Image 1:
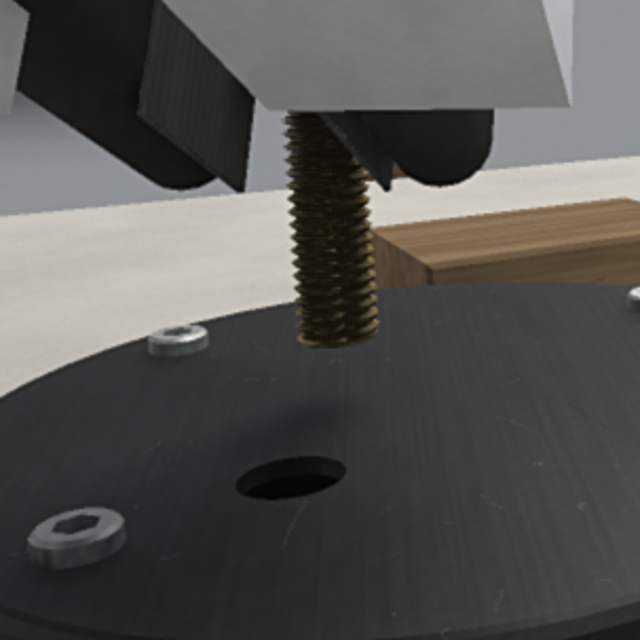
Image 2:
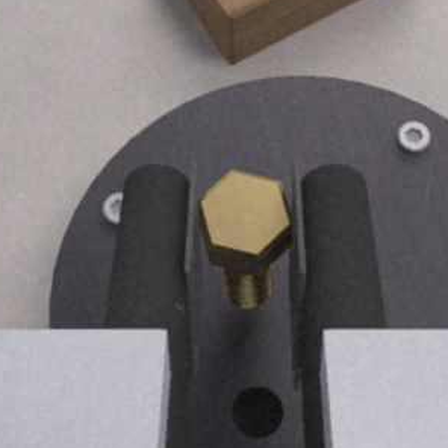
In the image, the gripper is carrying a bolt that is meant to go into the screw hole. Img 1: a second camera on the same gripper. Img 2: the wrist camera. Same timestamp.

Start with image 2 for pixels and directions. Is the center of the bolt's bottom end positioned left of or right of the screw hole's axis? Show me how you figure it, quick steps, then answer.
Bottom at (248, 287), screw hole at (257, 412)
Gap along the axis ≈ 5.8 mm
Pushed straight in, it lands at (248, 297)
Its miss has a component of 8.9 px left
Scale that way ≈ 5.83 px/mm
Offset = 8.9 / 5.83 = 1.5 mm
=> left
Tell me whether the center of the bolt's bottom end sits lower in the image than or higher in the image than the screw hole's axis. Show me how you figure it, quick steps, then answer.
Bottom at (248, 287), screw hole at (257, 412)
Gap along the axis ≈ 5.8 mm
Pushed straight in, it lands at (248, 297)
Its miss has a component of 114.9 px up in the image
Scale that way ≈ 5.7 px/mm
Offset = 114.9 / 5.7 = 20.2 mm
=> higher
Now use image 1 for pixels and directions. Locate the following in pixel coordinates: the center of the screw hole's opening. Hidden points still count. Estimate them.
(291, 477)
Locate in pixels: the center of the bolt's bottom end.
(338, 337)
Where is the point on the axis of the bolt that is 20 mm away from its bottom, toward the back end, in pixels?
(325, 139)
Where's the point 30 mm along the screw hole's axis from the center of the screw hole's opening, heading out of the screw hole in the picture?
(270, 122)
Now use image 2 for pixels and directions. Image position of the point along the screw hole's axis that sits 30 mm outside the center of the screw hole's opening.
(260, 371)
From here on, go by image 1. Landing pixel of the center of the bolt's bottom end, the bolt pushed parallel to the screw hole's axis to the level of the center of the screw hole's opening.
(341, 393)
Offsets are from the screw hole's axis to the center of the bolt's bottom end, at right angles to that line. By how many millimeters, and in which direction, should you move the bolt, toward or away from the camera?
19.7 mm toward the camera
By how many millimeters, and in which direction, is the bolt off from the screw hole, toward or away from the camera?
19.7 mm away from the camera
